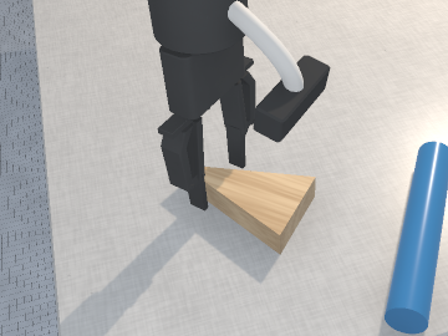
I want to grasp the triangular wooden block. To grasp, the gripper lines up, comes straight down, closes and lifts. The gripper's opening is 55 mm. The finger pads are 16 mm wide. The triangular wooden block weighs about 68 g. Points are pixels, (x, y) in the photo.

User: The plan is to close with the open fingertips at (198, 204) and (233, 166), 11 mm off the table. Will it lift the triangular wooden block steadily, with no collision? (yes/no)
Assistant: yes
